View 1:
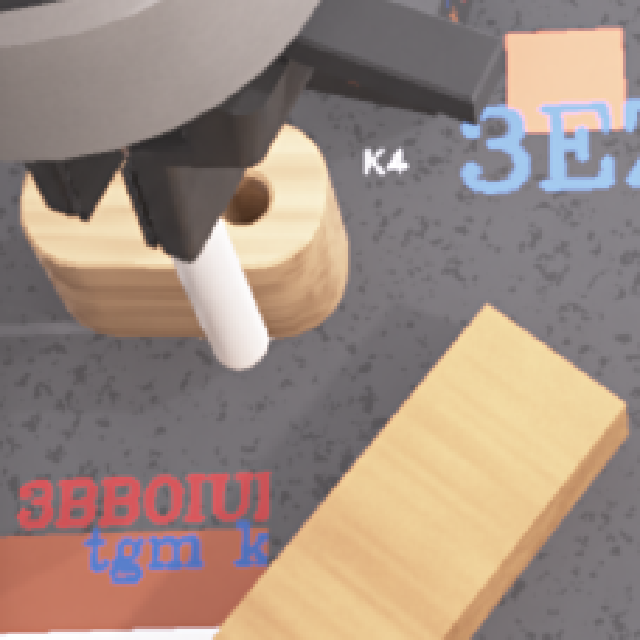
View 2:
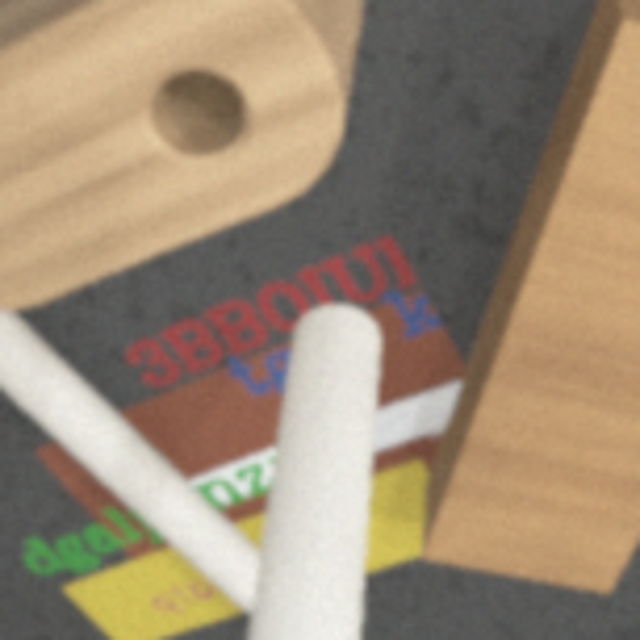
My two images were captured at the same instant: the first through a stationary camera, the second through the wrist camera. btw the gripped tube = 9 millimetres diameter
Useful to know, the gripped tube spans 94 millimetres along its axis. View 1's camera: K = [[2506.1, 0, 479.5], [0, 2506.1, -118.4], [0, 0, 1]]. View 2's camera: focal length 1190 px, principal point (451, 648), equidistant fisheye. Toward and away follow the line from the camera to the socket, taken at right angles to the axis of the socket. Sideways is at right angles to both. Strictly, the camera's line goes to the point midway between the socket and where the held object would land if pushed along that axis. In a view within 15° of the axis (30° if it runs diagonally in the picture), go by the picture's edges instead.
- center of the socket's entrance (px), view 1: (242, 198)
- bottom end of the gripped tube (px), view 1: (240, 342)
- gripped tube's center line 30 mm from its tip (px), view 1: (208, 268)
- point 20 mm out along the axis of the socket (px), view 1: (222, 146)
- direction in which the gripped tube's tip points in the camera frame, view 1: [0.08, 0.53, 0.85]
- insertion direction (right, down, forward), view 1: [0.08, 0.53, 0.85]
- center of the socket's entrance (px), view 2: (196, 118)
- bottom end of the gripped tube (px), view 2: (337, 339)
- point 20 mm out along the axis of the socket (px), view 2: (155, 223)
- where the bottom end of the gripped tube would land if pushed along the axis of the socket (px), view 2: (340, 317)
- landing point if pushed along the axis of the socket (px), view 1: (244, 351)

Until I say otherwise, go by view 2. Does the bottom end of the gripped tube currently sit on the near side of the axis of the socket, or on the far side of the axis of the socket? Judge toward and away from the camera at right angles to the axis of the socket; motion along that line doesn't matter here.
far side

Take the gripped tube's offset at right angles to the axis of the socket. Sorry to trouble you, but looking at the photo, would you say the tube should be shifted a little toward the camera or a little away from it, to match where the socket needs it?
toward

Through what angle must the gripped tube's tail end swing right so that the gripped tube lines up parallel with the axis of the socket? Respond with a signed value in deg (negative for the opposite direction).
0
